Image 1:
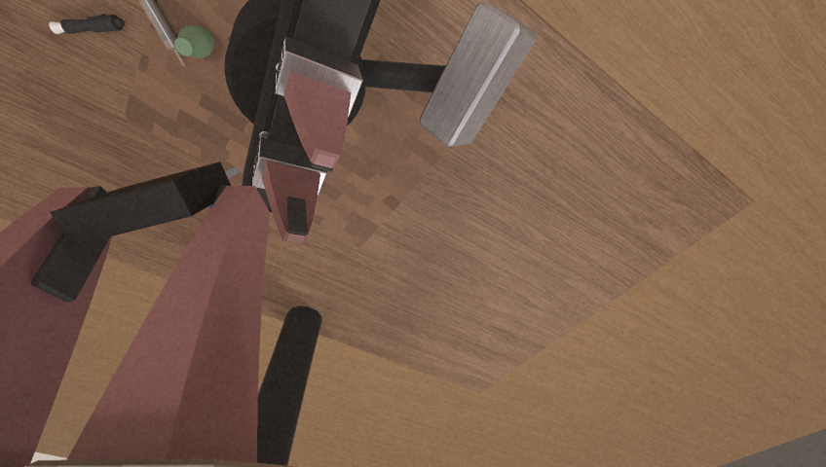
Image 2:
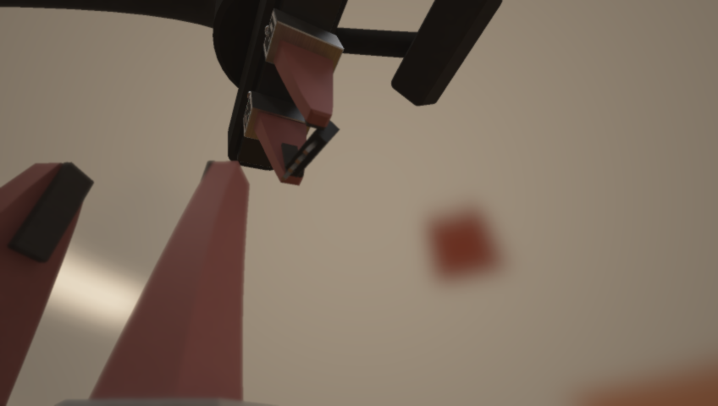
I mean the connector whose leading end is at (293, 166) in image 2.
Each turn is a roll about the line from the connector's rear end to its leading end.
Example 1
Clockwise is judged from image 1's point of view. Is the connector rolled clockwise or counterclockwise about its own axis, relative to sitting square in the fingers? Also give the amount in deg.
Counterclockwise, 13.5°
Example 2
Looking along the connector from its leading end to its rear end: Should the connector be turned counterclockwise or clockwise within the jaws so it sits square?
Counterclockwise
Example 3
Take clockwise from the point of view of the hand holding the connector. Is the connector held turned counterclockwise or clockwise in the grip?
Counterclockwise
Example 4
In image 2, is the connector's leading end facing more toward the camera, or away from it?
Toward
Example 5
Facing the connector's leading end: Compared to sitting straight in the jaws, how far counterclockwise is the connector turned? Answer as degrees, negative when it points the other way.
-13.5
